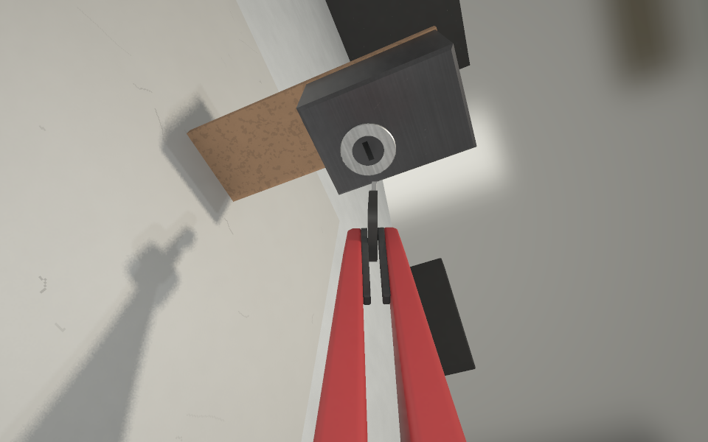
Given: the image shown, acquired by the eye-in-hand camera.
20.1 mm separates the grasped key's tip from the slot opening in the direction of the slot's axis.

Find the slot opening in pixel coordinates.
(368, 151)
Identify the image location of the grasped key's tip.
(374, 188)
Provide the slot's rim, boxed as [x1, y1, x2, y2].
[361, 141, 374, 160]
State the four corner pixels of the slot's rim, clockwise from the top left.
(361, 143), (367, 141), (374, 158), (369, 160)
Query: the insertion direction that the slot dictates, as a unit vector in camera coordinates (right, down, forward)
[0.00, -0.57, 0.82]
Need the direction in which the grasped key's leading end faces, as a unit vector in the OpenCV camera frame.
[0.05, -0.46, 0.89]
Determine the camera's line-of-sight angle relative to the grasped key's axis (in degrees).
22°
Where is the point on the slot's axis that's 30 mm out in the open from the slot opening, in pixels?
(370, 181)
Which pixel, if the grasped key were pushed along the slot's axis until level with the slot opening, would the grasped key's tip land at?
(372, 168)
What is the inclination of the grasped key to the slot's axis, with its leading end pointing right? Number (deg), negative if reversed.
3
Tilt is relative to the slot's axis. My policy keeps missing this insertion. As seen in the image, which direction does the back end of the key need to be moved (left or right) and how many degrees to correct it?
Right, 3 degrees
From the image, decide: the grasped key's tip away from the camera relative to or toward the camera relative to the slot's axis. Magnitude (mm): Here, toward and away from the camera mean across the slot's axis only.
away, 9 mm
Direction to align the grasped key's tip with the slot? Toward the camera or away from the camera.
toward
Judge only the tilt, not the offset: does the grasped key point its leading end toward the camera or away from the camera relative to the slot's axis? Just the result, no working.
away
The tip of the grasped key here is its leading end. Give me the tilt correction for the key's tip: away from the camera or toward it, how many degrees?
Toward the camera, 8°
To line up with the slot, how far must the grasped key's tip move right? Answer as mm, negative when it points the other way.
-2
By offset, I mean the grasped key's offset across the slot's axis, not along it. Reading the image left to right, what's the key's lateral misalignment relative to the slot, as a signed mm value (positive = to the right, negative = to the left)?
+2 mm
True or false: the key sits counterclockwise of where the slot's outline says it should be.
False.
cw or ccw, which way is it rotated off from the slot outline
cw
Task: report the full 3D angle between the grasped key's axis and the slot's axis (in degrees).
8°
